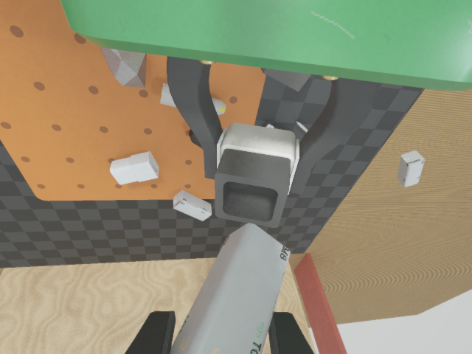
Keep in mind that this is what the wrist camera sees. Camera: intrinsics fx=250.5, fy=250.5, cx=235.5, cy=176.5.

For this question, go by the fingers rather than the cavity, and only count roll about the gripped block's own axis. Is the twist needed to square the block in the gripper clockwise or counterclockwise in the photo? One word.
counterclockwise
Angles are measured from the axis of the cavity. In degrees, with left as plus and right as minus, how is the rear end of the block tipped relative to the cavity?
+12°
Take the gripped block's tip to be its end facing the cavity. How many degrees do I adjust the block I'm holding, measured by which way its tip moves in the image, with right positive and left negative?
-12°
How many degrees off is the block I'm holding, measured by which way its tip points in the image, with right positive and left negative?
12°
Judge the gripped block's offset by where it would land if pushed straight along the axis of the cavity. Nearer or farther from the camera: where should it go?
nearer
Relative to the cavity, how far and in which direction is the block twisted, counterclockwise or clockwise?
It's twisted 29° clockwise.
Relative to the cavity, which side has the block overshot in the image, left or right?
Right
